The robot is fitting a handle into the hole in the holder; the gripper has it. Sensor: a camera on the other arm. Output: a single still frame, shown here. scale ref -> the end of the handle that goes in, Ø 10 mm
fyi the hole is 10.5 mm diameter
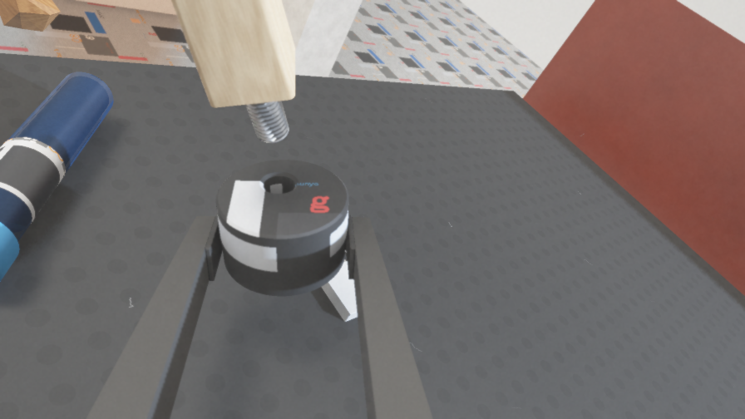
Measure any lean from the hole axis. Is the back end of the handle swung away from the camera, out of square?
No
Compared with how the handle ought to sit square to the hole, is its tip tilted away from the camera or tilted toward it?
Away from the camera
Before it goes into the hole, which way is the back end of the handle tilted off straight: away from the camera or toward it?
The back end is tilted 16.4° toward the camera.
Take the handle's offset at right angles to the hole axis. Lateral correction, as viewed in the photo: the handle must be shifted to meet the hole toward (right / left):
Right
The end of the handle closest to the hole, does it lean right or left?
It leans right.
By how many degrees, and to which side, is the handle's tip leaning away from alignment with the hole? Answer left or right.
10.9 degrees, right
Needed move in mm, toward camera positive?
-2.8 mm
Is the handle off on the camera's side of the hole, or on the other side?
the camera's side
